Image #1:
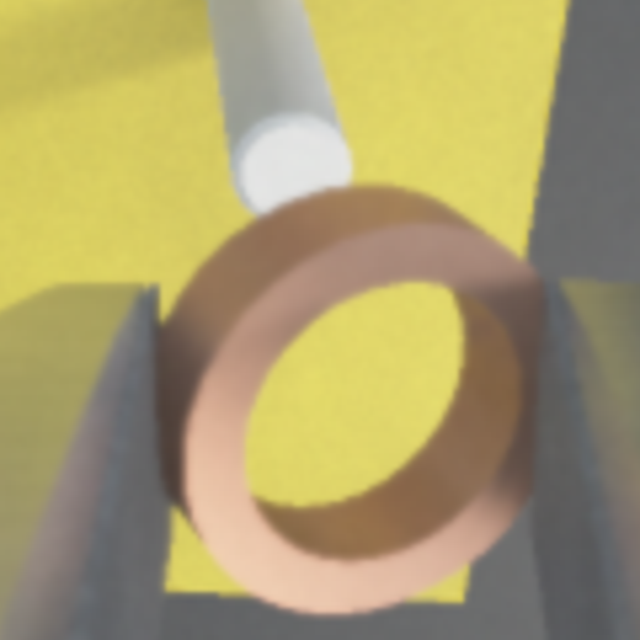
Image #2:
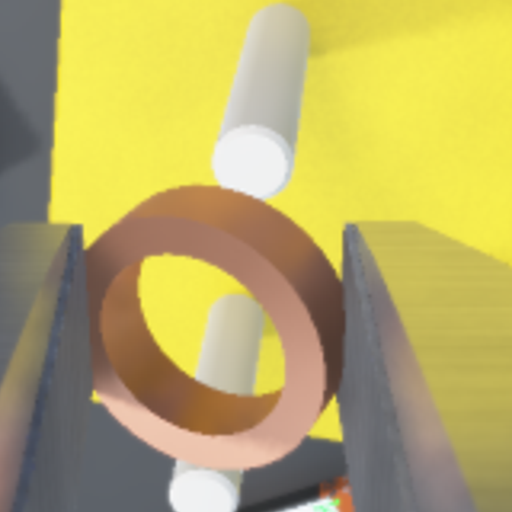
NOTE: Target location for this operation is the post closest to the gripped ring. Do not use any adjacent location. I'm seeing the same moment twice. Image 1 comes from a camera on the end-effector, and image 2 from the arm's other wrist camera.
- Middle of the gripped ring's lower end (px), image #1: (333, 375)
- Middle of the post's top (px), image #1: (292, 173)
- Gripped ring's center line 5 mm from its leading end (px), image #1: (375, 416)
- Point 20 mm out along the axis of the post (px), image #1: (320, 301)
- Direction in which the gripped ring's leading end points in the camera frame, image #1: [-0.42, -0.44, 0.79]
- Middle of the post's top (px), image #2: (252, 166)
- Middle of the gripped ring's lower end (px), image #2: (225, 310)
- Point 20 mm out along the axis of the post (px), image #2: (233, 257)
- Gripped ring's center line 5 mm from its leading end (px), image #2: (197, 340)
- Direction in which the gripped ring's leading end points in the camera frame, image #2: [0.45, -0.46, 0.77]
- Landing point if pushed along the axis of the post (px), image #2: (254, 166)
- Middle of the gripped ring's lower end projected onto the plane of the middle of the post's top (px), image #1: (289, 172)

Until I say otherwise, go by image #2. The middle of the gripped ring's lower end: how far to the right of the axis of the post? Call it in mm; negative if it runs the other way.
0.2

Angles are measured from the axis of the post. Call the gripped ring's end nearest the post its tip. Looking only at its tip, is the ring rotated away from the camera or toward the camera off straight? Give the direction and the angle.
Toward the camera, 4°

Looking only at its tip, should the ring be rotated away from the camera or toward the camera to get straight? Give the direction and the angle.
Away from the camera, 4°

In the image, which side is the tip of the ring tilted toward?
Right

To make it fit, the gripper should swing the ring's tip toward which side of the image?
Left

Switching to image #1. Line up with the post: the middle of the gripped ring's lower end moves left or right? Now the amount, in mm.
Right, 0.2 mm
